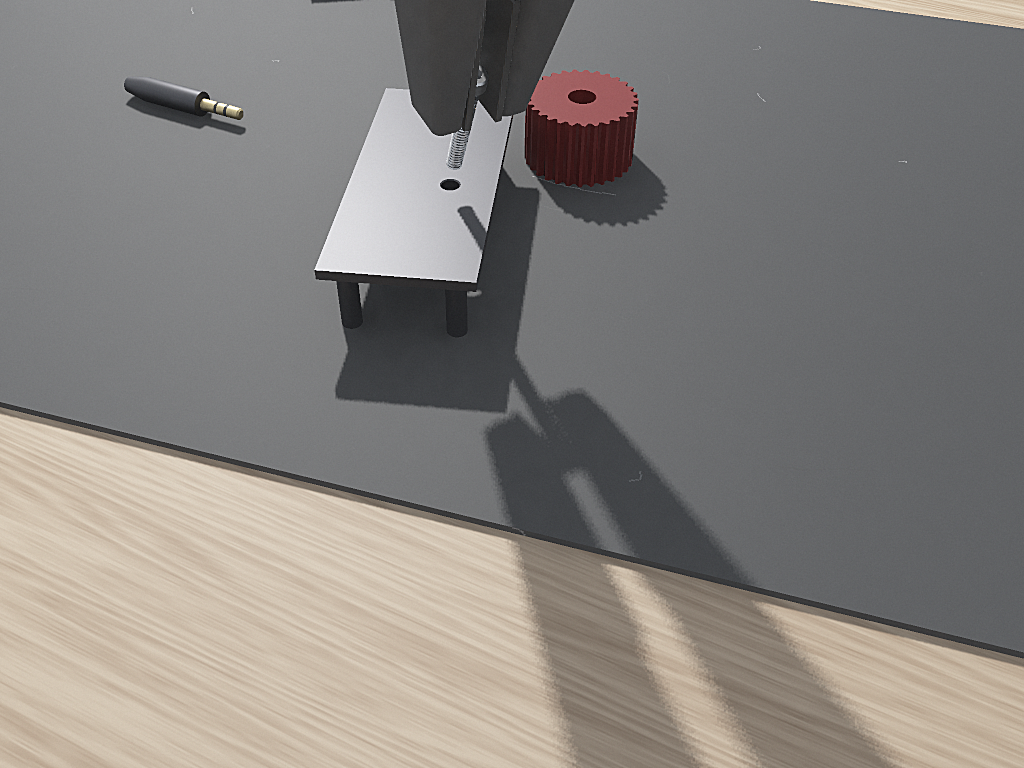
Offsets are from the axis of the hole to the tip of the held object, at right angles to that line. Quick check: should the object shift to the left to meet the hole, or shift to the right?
It should shift to the left.
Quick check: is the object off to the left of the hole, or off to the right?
It's off to the right.
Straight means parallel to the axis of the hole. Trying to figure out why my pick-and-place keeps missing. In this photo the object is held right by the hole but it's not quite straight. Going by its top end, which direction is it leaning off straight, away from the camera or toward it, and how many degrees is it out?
Toward the camera, 20°
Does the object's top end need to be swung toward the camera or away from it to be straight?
The top end needs to be swung away from the camera.
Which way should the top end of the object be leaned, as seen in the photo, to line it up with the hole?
Left
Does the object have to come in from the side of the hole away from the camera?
No
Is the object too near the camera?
Yes
